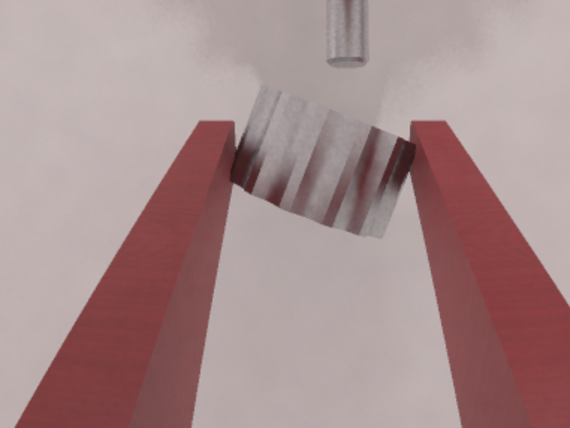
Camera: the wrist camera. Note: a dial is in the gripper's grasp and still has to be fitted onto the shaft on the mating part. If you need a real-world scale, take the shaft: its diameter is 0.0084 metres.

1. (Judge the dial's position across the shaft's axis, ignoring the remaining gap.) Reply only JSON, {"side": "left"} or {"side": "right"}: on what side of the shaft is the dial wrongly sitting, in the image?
{"side": "left"}
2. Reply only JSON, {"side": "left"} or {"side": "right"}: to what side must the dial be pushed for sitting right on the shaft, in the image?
{"side": "right"}
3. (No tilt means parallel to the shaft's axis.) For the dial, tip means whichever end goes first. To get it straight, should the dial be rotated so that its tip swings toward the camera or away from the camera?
Away from the camera
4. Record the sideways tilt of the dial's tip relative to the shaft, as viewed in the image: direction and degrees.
Right, 21.8°
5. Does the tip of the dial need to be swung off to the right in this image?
No.
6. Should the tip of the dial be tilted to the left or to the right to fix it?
The tip should be tilted to the left.
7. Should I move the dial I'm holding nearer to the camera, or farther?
I should move it nearer.
